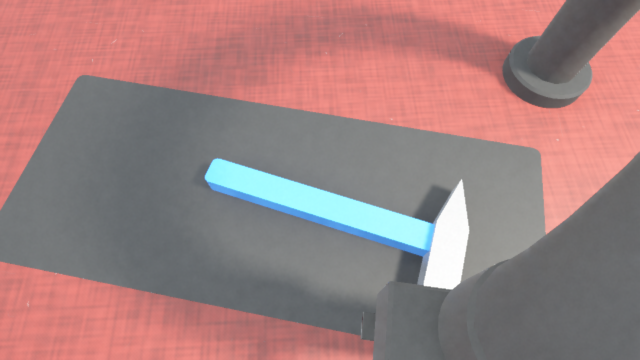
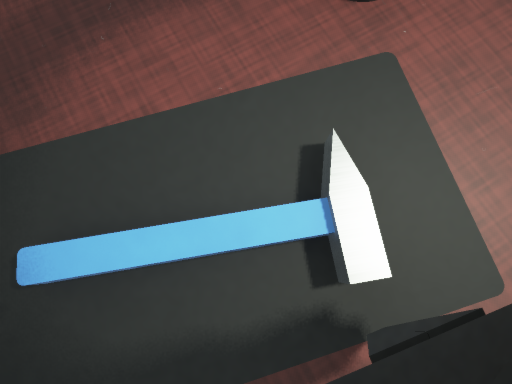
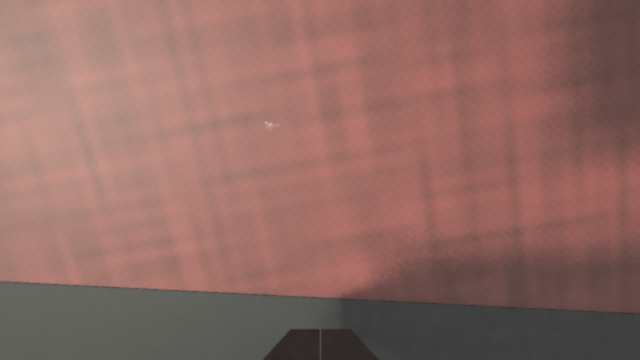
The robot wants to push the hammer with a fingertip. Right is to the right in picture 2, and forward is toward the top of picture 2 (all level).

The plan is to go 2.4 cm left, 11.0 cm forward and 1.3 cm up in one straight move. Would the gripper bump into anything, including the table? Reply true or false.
true
